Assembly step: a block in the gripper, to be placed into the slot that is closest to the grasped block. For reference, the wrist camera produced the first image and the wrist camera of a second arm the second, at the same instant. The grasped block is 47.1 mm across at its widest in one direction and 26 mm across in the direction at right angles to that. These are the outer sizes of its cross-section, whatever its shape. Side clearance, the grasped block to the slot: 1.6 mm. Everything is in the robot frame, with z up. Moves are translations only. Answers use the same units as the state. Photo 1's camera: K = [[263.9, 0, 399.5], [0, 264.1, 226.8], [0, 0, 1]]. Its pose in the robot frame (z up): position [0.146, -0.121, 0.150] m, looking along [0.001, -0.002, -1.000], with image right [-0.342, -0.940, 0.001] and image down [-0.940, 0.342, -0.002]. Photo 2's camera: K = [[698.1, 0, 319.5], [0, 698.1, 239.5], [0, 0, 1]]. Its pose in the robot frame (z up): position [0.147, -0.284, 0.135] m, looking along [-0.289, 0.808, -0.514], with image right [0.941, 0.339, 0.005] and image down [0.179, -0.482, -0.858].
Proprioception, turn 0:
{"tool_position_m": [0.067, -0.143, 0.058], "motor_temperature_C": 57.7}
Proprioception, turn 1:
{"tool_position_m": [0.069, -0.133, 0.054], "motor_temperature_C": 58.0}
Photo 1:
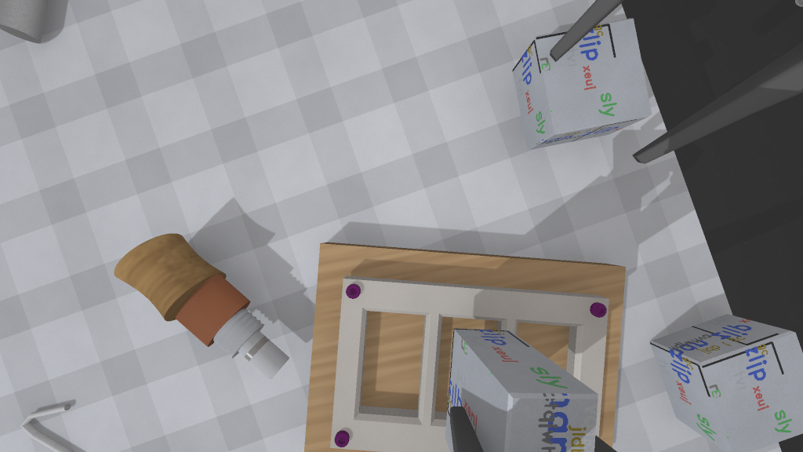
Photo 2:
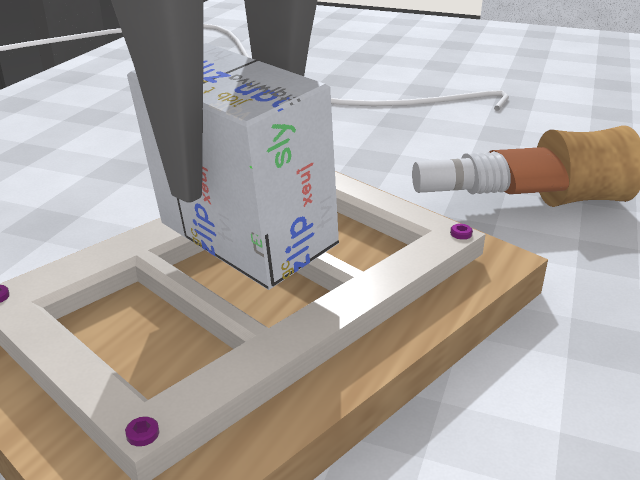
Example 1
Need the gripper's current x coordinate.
0.069 m
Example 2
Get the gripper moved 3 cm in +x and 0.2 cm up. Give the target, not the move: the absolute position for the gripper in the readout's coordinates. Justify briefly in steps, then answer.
Now at [0.069, -0.133, 0.054]
Move by [0.030, 0.000, 0.002]
x: 0.069 + 0.030 = 0.099
y: -0.133 + 0.000 = -0.133
z: 0.054 + 0.002 = 0.056
Answer: [0.099, -0.133, 0.056]
